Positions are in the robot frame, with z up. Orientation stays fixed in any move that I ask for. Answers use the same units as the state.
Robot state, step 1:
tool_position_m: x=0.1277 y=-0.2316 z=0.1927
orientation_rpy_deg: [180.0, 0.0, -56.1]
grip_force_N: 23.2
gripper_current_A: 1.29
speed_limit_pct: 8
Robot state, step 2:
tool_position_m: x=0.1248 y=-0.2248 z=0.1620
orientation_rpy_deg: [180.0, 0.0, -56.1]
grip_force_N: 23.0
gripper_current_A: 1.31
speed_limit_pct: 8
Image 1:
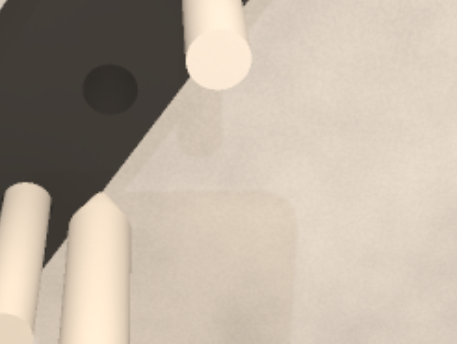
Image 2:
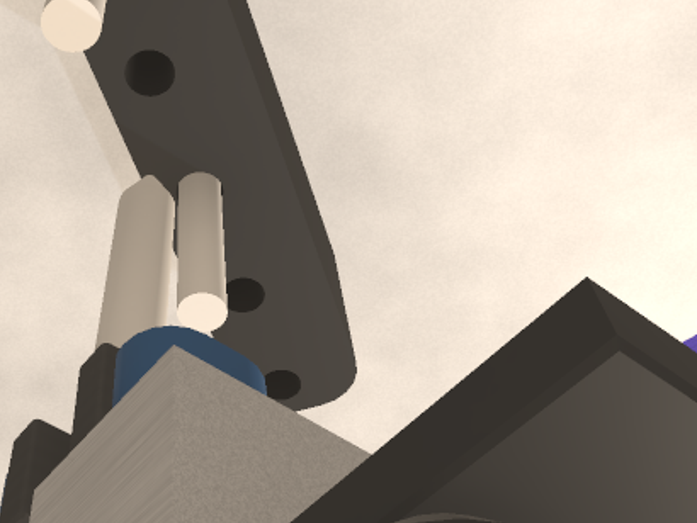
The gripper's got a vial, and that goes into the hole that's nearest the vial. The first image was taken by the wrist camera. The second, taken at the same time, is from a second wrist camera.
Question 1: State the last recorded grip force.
23.0 N
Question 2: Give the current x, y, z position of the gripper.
x=0.1248 y=-0.2248 z=0.1620
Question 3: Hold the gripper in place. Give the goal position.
x=0.1248 y=-0.2248 z=0.1620
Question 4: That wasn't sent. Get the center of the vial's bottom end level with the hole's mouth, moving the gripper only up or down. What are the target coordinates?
x=0.1248 y=-0.2248 z=0.1211
